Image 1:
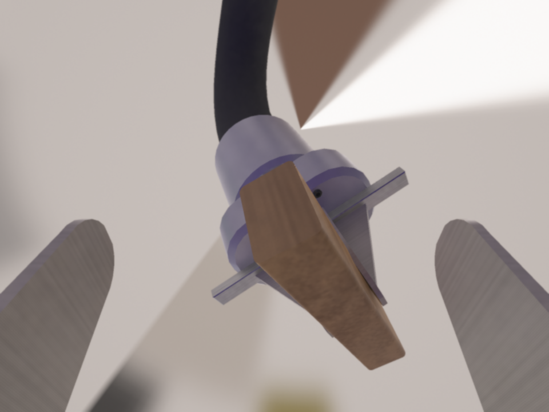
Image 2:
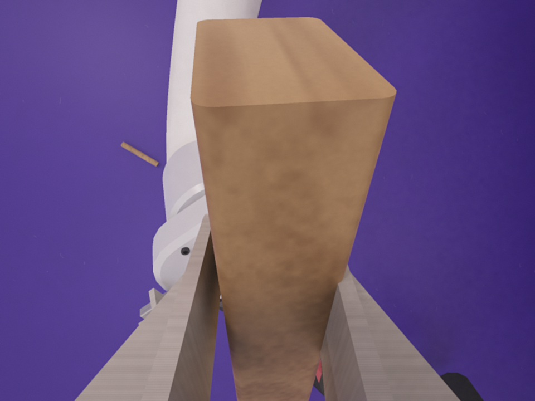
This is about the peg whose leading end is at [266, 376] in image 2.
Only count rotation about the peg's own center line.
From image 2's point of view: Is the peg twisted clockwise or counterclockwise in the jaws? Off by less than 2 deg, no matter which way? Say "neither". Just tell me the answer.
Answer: counterclockwise
